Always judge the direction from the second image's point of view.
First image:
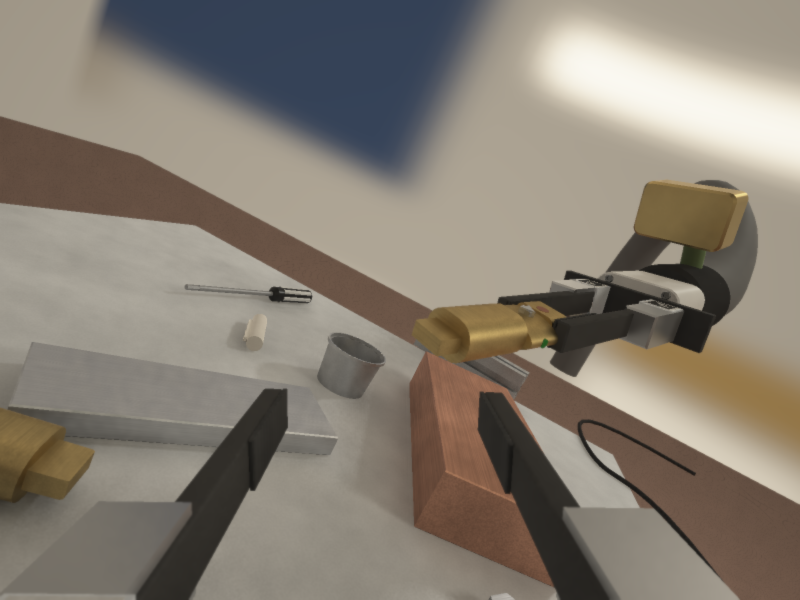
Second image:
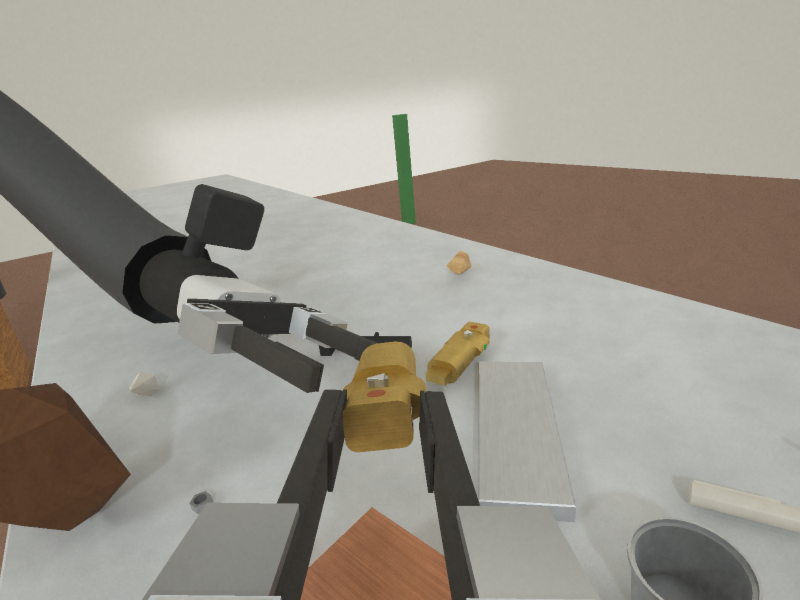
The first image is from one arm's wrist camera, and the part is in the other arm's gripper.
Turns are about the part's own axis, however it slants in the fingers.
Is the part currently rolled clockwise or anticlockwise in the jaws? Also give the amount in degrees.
8 deg anticlockwise
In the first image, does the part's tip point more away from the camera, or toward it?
Toward
